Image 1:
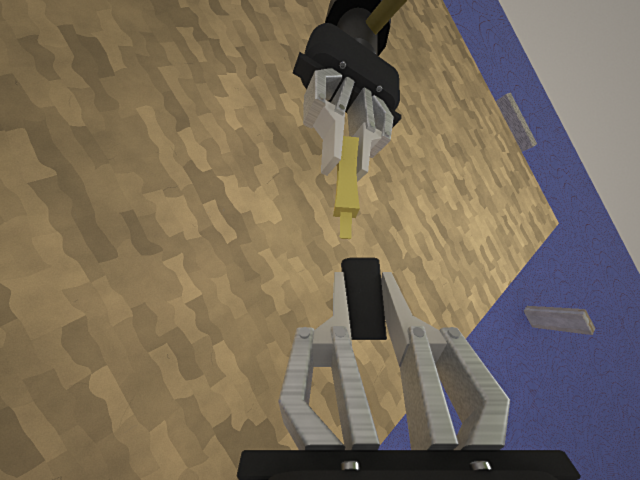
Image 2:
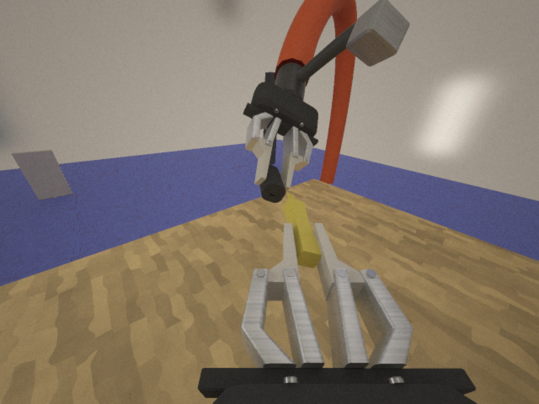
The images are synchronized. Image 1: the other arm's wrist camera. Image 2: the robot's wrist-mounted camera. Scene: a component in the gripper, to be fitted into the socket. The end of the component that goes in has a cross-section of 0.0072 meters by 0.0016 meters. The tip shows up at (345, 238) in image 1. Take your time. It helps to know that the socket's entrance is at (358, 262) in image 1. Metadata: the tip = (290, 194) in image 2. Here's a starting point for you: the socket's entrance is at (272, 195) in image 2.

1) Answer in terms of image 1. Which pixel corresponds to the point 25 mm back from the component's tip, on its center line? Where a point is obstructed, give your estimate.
(346, 202)
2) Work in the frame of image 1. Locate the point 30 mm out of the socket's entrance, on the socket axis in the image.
(356, 220)
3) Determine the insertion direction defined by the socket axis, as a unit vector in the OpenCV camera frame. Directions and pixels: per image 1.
[0.00, 0.94, -0.35]
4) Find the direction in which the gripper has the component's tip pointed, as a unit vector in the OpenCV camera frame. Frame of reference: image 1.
[-0.06, 0.93, -0.36]
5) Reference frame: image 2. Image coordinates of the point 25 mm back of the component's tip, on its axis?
(294, 210)
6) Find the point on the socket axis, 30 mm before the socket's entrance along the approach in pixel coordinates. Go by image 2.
(277, 214)
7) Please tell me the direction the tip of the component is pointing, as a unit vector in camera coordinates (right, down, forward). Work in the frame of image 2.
[-0.07, -0.58, 0.81]
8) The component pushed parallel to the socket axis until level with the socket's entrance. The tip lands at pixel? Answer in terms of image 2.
(287, 187)
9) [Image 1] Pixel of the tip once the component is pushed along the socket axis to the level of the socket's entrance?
(346, 256)
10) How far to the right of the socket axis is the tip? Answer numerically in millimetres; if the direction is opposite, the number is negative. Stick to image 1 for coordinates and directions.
-7
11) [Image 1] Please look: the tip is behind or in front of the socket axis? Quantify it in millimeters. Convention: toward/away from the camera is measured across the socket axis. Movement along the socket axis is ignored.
In front, 15 mm
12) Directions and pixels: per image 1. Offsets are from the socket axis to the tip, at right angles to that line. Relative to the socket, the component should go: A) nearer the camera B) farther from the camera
B
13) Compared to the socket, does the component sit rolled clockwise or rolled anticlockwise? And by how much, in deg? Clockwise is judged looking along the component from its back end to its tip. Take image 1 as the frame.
Hard to tell from this view: probably between 24 degrees clockwise and 12 degrees anticlockwise. A closer look or another angle would help.
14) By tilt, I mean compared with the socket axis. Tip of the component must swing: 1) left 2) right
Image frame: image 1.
2
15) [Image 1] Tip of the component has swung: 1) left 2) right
1
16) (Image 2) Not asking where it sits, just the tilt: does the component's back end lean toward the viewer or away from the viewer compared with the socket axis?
Toward
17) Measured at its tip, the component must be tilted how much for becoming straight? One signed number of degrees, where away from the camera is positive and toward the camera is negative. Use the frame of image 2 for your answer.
-2°
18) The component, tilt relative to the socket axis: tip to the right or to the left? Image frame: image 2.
Right
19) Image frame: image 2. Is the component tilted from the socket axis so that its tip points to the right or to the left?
Right
